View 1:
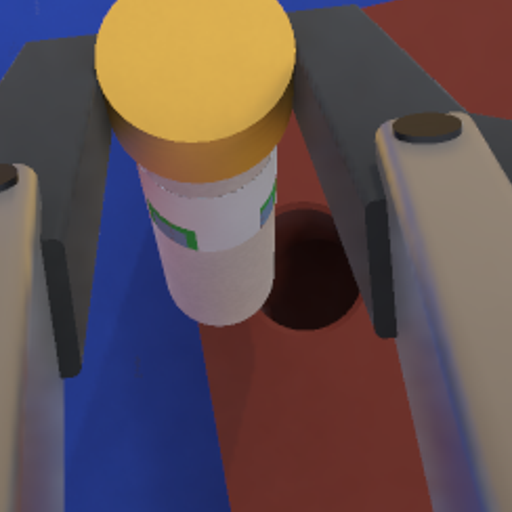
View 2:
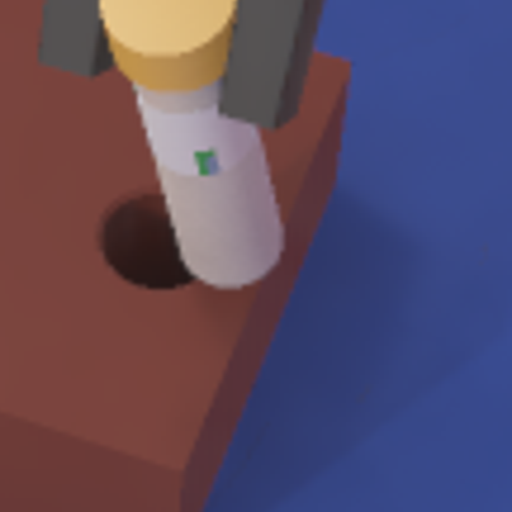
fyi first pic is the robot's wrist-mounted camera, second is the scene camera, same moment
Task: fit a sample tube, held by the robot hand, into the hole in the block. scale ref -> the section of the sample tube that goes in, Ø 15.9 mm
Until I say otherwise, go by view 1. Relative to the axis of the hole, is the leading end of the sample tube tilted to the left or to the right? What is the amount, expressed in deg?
7° left

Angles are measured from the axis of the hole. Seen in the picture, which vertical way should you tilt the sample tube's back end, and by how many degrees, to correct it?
Down, 10°

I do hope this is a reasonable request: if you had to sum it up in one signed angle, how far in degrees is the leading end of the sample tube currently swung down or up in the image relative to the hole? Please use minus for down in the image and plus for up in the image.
-10°

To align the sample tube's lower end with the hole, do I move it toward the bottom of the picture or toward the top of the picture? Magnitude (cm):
0.13 cm up

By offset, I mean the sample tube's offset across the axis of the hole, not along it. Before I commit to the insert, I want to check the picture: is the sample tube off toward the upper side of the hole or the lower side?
It's off toward the lower side in the picture.
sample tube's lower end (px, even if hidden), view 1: (220,273)
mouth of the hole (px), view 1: (303,267)
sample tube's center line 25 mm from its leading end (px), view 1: (213,214)
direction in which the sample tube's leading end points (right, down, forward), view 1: [0.04, 0.54, 0.84]
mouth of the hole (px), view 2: (159,237)
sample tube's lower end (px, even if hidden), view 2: (232,244)
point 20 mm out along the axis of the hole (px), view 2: (165,162)
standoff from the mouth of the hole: 0.57 cm
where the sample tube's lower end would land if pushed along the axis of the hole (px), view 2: (230,265)
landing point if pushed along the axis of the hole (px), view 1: (225,278)
